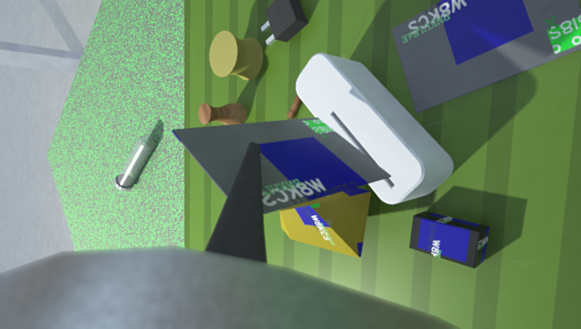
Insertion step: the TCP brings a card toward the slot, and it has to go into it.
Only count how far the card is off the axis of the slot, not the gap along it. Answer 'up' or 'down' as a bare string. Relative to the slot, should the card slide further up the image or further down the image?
down
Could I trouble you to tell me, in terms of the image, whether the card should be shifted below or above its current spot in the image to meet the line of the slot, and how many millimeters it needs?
Below, 1.3 mm
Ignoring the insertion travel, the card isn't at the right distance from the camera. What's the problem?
It's too close to the camera.
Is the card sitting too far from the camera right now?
No
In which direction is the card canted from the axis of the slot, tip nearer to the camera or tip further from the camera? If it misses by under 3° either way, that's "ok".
Nearer
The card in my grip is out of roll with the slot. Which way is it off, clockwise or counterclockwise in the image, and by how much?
Counterclockwise, by 12.8°.
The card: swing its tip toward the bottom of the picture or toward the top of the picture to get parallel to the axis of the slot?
Down
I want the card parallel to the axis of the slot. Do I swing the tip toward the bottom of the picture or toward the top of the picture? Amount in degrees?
4.6° down
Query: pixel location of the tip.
(351, 145)
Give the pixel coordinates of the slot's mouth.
(360, 147)
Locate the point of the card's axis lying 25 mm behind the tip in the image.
(318, 150)
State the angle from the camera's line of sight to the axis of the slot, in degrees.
32.0
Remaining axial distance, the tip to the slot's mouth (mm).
13.2 mm
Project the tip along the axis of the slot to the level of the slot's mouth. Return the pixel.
(365, 144)
